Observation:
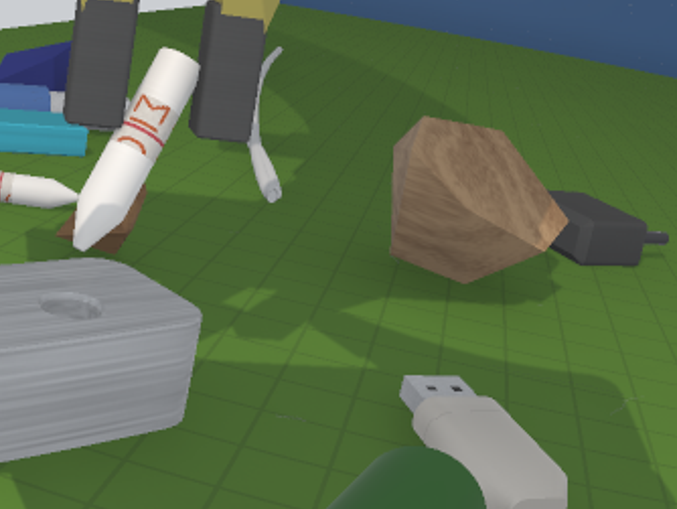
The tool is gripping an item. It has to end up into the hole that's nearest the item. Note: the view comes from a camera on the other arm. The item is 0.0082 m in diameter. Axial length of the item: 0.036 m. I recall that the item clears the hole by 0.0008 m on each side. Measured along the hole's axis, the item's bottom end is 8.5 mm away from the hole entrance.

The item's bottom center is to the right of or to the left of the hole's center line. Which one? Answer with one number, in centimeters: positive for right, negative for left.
-0.02
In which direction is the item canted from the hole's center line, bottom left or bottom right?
Left
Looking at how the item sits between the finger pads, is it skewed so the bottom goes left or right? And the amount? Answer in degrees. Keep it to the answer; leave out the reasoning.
Left, 24°
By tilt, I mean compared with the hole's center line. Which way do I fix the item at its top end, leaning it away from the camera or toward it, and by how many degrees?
Toward the camera, 25°
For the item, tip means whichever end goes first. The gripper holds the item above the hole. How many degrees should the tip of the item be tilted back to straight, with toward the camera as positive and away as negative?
-25°
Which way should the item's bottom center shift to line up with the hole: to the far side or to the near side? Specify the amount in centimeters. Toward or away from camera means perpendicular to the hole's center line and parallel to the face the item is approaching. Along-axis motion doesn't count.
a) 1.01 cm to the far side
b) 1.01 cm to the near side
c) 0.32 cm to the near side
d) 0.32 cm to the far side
c
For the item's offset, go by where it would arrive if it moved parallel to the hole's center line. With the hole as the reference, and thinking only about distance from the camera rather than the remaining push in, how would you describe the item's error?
Further from the camera than the target
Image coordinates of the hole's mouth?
[71, 305]
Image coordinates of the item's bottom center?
[78, 248]
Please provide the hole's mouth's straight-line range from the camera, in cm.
16.4 cm
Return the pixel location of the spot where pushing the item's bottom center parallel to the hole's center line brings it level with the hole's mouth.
[71, 297]
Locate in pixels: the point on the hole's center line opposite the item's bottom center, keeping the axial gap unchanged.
[78, 255]
